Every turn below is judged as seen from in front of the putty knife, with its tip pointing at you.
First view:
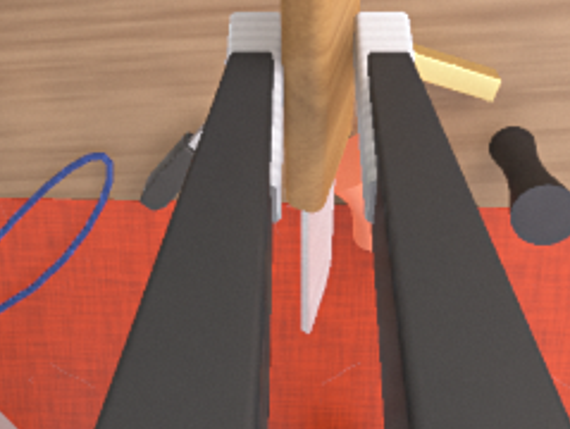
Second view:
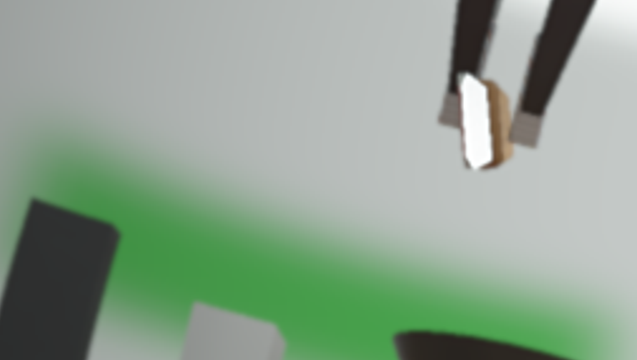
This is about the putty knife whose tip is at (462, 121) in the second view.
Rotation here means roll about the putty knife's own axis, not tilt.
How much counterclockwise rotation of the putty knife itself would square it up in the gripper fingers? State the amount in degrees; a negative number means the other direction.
-20

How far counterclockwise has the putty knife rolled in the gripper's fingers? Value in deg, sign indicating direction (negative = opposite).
20

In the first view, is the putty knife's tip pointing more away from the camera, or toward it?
Away
